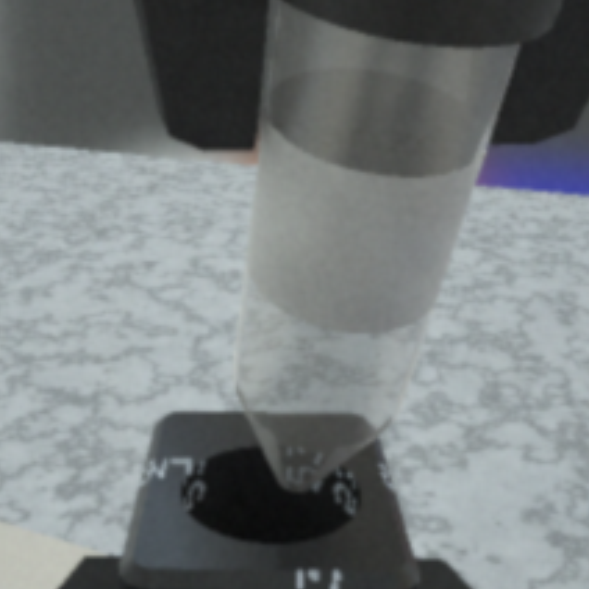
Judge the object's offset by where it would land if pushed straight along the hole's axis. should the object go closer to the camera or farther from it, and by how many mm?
closer to the camera, 2 mm
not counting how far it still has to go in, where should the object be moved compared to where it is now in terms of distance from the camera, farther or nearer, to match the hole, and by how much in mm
nearer, 2 mm
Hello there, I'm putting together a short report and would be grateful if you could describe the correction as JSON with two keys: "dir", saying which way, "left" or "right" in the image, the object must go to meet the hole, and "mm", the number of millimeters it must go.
{"dir": "left", "mm": 3}
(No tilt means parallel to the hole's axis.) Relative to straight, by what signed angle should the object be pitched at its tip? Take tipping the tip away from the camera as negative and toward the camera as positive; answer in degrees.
+21°
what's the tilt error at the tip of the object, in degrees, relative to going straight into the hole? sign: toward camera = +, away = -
-21°
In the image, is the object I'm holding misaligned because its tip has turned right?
No
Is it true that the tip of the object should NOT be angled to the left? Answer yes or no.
yes
